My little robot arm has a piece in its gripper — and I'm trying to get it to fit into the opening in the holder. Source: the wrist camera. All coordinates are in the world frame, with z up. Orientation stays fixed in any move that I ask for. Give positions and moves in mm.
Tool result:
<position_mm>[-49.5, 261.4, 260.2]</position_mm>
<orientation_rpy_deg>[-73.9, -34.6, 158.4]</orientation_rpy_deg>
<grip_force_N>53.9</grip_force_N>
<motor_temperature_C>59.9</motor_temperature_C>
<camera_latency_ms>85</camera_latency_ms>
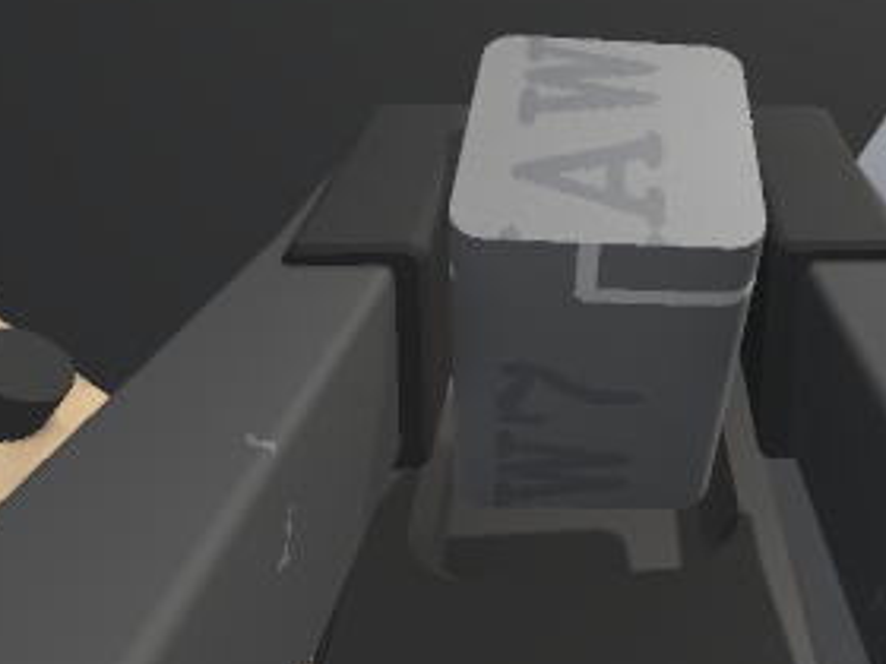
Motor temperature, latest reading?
59.9 C
